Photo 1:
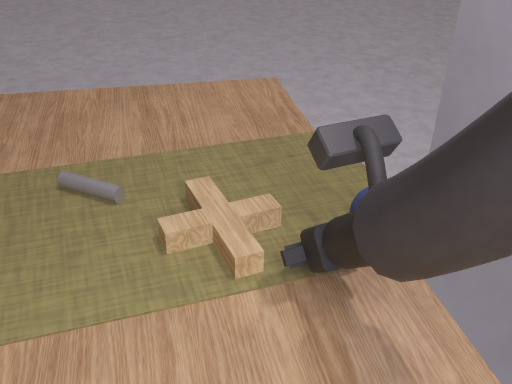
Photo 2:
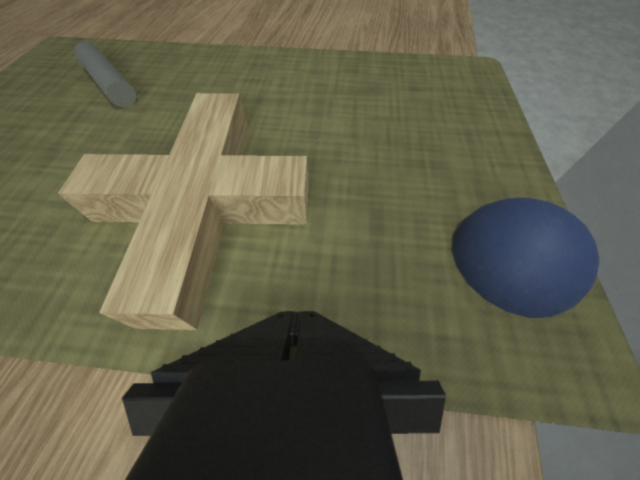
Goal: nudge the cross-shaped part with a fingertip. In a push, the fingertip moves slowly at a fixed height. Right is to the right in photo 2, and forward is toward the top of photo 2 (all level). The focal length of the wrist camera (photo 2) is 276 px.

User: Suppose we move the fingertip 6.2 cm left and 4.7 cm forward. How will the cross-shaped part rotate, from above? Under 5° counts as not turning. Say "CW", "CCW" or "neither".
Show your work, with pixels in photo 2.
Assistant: The push goes from (297, 317) to (183, 228).
In photo 2, it goes mostly left.
The center of mass is at (196, 189). Projected to the push's height, it's at (200, 196).
The push's line passes below the center of mass.
Pushing left, below the center of mass, turns it clockwise.
Answer: CW
